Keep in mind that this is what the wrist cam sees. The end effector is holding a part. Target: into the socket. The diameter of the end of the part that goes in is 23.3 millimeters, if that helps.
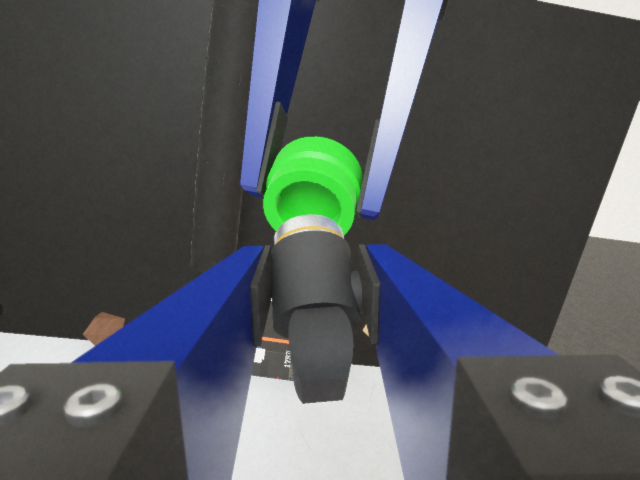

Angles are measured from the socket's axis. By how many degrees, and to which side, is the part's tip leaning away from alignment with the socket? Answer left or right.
16 degrees, left
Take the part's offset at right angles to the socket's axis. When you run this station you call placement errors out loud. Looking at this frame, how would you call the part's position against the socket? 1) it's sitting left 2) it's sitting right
2
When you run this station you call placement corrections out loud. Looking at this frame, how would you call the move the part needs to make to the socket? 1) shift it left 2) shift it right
1
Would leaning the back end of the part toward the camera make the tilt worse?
No
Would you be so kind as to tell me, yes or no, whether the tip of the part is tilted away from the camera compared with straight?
No
